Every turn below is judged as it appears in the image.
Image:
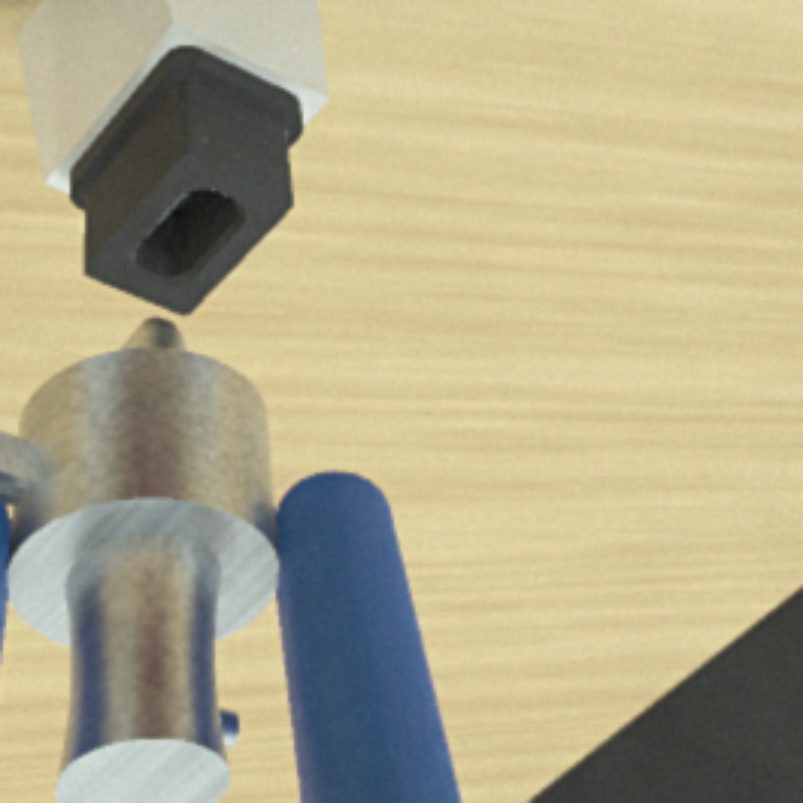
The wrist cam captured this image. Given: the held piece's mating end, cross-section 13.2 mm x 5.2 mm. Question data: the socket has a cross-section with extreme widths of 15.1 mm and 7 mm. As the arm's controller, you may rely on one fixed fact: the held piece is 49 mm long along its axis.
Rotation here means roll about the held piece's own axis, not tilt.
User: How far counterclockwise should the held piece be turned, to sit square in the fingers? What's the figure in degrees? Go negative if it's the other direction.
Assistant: +29
